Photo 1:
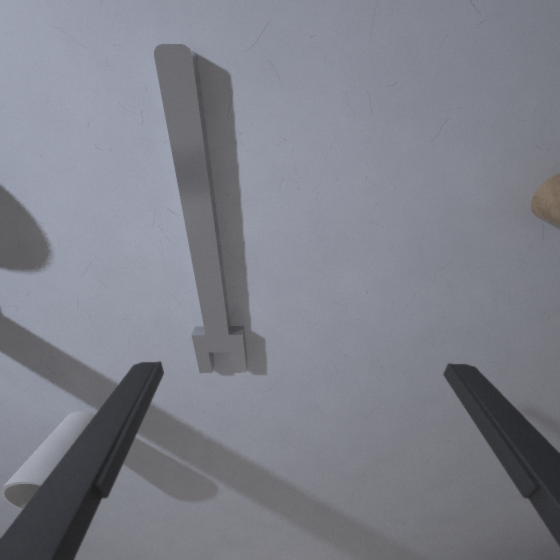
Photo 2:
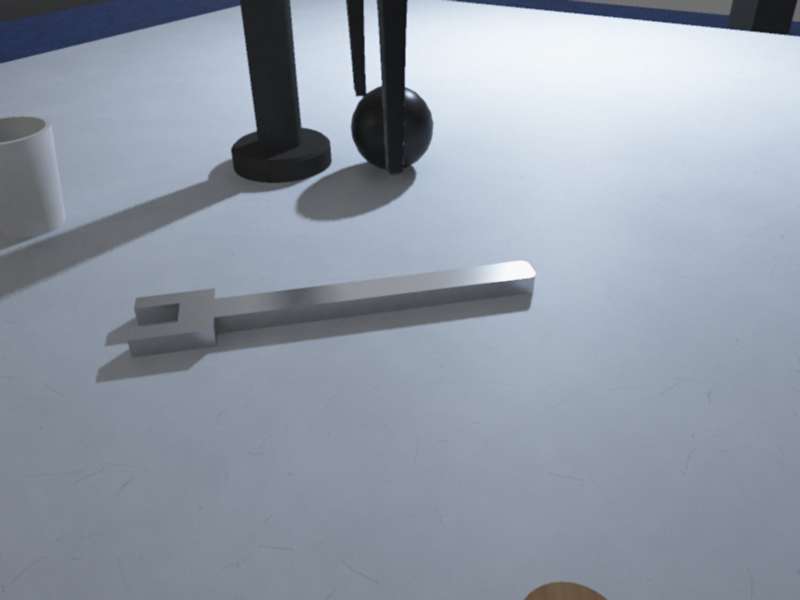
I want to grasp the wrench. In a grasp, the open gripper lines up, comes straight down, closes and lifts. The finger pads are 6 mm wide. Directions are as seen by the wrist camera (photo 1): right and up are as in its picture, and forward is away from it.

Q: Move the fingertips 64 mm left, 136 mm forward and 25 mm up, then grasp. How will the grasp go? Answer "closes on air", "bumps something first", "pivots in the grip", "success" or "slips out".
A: success

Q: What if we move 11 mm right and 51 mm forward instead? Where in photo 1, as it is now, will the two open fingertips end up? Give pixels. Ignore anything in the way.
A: (225, 336) and (408, 337)

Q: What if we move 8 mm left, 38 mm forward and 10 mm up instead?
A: (178, 321) and (380, 322)

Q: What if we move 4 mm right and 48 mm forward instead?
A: (209, 337) and (397, 339)

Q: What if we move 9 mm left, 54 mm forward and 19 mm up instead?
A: (188, 298) and (368, 300)
